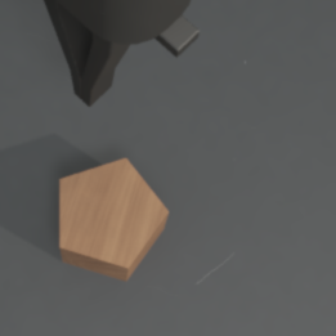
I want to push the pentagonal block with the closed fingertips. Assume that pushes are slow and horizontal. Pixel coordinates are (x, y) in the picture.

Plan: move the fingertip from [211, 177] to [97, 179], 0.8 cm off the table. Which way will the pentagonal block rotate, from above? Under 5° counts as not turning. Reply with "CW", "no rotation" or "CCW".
CCW
